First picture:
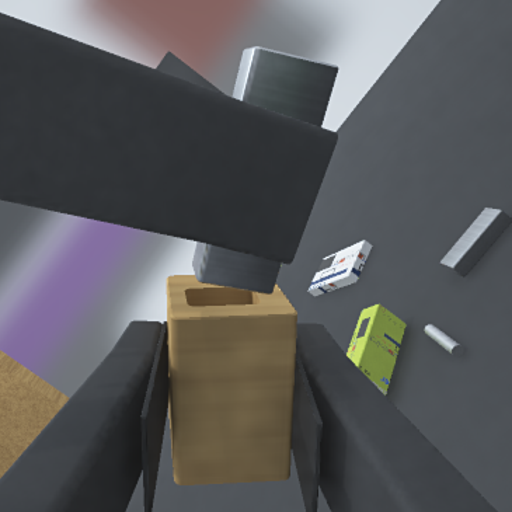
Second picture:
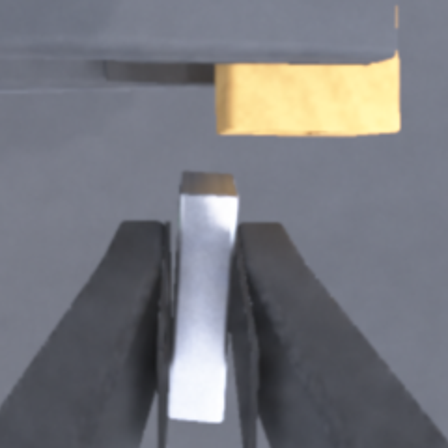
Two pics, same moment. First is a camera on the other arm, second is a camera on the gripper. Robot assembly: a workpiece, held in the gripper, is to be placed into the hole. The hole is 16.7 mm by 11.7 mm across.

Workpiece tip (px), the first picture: (230, 279)
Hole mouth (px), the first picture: (221, 296)
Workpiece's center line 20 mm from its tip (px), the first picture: (256, 183)
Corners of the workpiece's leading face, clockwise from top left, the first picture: (190, 263), (260, 276), (273, 296), (196, 282)
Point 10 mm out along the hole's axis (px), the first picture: (221, 254)
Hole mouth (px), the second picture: (287, 132)
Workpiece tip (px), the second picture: (208, 182)
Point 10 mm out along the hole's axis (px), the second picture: (287, 187)
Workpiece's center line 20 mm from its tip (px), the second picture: (201, 284)
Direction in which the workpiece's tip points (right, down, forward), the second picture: [0.04, -0.98, -0.18]
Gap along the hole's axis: 9 mm
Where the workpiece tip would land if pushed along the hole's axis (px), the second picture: (208, 132)
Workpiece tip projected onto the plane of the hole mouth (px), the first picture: (230, 321)

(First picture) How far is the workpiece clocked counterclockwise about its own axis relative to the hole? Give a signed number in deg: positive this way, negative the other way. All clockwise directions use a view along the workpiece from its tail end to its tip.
2

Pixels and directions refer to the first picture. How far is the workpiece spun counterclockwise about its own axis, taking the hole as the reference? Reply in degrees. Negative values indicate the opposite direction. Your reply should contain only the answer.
2

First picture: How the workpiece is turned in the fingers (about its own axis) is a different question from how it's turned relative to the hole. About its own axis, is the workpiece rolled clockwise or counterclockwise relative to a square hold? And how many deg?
0 deg

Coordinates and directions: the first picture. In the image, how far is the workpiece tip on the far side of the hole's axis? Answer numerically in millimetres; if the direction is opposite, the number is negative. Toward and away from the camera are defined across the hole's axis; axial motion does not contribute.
-14

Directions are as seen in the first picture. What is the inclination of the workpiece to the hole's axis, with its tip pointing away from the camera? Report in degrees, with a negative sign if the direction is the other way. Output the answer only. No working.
1

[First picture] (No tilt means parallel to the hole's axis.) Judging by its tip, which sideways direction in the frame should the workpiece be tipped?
Right

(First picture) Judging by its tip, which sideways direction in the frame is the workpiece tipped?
Left
